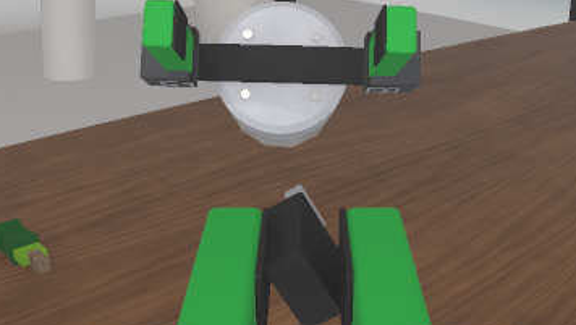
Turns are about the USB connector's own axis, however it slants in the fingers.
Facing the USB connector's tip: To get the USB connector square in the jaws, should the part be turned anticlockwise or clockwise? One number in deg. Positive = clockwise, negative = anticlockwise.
-30
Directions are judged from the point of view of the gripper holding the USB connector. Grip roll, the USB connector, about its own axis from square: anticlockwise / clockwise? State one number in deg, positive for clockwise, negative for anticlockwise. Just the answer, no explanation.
-30
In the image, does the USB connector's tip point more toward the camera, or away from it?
Away
